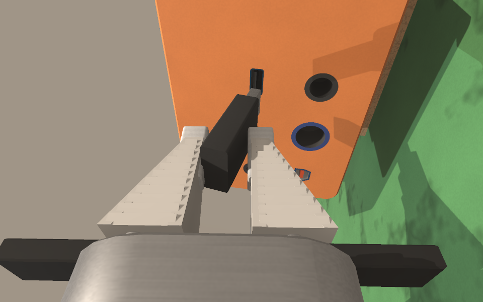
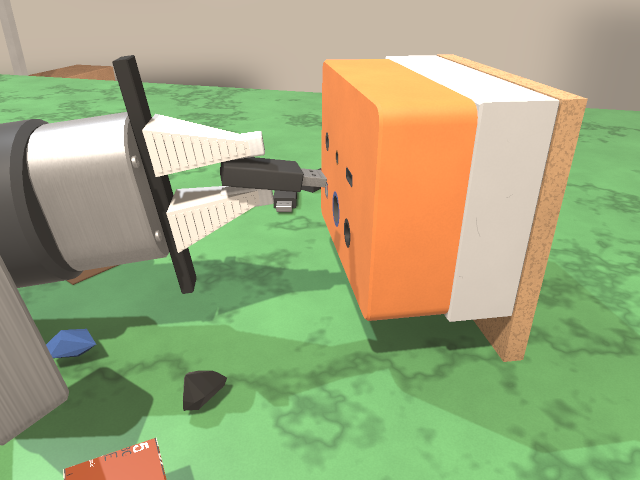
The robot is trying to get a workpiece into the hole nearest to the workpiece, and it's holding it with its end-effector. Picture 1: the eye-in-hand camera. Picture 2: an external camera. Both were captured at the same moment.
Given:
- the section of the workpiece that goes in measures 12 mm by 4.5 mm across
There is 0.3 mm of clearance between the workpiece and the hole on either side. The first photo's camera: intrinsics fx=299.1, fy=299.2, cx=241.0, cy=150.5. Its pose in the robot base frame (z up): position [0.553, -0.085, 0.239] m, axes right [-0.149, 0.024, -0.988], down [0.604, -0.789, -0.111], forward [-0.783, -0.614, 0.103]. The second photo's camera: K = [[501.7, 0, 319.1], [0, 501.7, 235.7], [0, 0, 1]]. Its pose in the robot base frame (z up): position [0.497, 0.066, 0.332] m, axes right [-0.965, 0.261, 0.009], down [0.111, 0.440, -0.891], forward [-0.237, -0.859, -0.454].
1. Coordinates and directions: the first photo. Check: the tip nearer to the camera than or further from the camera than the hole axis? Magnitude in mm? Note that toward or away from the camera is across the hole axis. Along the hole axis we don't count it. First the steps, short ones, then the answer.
The first photo: tip at (255, 100), hole at (256, 82)
The second photo: tip at (323, 178), hole at (349, 176)
Let g be the gap along the axis, d the offset away from the first photo's camera, and s the offset to the right in the first photo
s ≈ 1.3 mm
In the first photo it looks 7.9 mm out along the axis: 0.52 g + 0.86 d - 0.01 s = 7.9
In the second photo it looks 12.2 mm out along the axis: 0.98 g + 0.19 d + 0.1 s = 12.2
Solving: g = 11.9 mm, d = 2.0 mm
So: further, 2.0 mm
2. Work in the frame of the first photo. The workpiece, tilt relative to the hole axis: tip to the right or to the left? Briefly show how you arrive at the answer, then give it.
Tip at (255, 100)
30 mm back along its center line: (232, 140)
If it were straight, that would be at (245, 146)
The difference has a component of 14.4 px to the left
At about 2.73 px/mm, that's 14.4 / 2.73 = 5.3 mm
Its back end leans asin(5.3 / 30) = 10° that way, so its tip points to the right
So: right
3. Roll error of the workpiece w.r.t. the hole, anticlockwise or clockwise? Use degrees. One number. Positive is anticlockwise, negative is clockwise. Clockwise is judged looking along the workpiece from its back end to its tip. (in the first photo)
0
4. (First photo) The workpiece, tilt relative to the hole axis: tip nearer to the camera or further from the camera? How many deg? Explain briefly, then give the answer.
Tip at (255, 100)
30 mm back along its center line: (232, 140)
If it were straight, that would be at (245, 146)
The difference has a component of 2.9 px nearer to the camera
At about 2.0 px/mm, that's 2.9 / 2.0 = 1.4 mm
Its back end leans asin(1.4 / 30) = 3° that way, so its tip points further from the camera
So: further, 3 deg
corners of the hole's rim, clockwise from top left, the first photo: (251, 69), (262, 70), (261, 94), (250, 93)
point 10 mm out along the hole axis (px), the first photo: (253, 94)
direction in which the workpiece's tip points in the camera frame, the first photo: [0.31, -0.60, 0.74]
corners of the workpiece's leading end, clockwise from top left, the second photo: (321, 170), (327, 178), (325, 187), (319, 178)
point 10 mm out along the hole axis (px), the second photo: (328, 178)
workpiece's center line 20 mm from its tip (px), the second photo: (281, 175)
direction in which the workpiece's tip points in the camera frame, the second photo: [0.96, 0.05, 0.28]
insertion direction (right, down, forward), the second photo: [0.99, -0.07, 0.15]
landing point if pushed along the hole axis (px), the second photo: (348, 177)
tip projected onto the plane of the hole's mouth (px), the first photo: (258, 86)
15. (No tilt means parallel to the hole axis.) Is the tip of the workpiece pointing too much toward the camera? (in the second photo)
No
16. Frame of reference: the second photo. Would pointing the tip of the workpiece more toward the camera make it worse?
No
